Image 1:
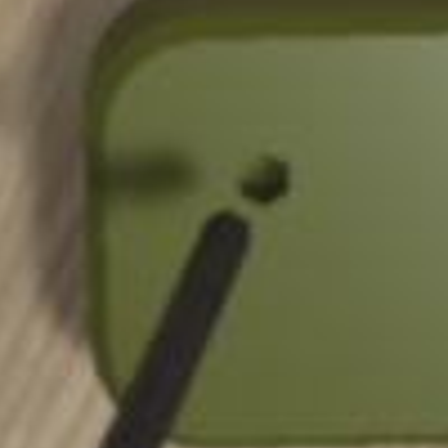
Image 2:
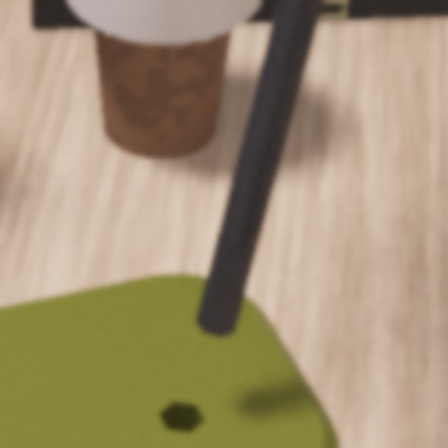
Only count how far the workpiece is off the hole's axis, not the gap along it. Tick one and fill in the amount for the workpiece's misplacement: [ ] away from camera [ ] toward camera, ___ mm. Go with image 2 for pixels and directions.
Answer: Away from camera, 2.1 mm
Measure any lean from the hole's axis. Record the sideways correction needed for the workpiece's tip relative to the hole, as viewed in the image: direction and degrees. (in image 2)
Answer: Right, 10°
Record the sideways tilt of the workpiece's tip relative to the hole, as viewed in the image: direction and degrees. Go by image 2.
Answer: Left, 10°
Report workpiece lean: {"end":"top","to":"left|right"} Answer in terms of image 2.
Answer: {"end":"top","to":"right"}
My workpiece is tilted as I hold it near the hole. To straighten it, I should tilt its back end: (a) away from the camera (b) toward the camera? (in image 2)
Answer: b
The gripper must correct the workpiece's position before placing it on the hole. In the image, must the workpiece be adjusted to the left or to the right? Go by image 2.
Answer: To the left
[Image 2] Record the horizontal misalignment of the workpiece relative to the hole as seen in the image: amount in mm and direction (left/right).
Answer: 2.8 mm right
